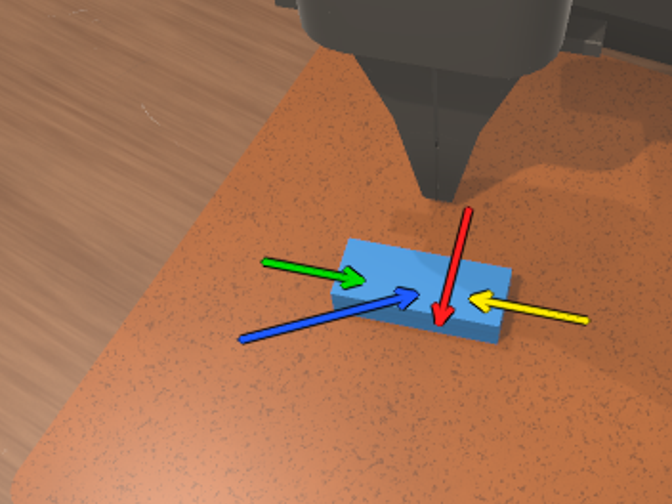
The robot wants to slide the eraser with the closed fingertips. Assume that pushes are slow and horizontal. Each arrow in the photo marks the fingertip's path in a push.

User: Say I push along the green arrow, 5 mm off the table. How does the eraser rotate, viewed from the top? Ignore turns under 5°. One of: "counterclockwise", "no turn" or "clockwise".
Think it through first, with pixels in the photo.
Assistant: The push goes from [265, 261] to [360, 280].
In the photo, it goes mostly right.
The center of mass is at [422, 290].
The push's line passes through the center of mass.
Pushing right, through the center of mass, slides it with almost no turn.
Answer: no turn
